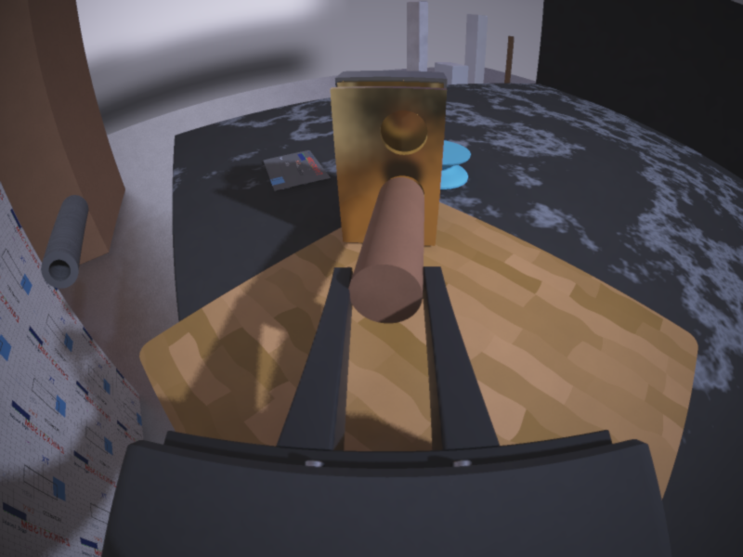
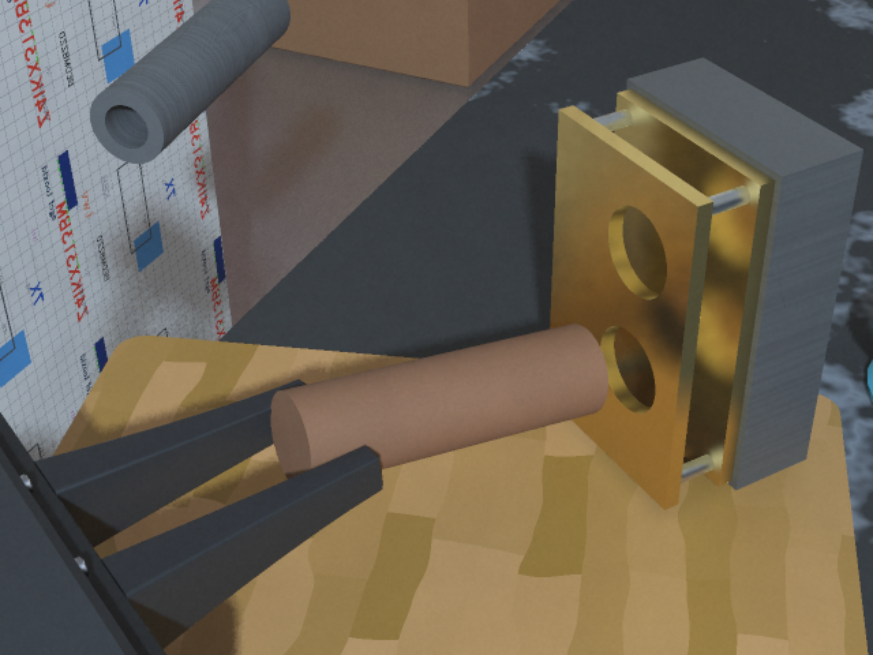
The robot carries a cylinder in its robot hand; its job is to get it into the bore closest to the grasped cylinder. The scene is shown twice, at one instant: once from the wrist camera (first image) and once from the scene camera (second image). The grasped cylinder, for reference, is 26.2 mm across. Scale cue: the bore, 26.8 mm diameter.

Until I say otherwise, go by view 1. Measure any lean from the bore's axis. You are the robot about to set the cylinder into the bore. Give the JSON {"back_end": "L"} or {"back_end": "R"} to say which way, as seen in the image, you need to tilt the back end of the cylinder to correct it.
{"back_end": "R"}

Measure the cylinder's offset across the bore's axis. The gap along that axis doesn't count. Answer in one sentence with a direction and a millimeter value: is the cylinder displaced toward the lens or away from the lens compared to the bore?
It is displaced 6 mm toward the lens.

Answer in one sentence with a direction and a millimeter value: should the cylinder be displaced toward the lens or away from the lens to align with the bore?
It should be displaced 6 mm away from the lens.

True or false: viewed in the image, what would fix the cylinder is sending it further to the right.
True

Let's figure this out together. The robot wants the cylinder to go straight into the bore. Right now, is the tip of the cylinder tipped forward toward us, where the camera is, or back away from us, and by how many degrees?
Back away from us, 7 degrees.

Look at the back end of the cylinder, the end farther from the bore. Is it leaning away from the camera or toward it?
Toward it
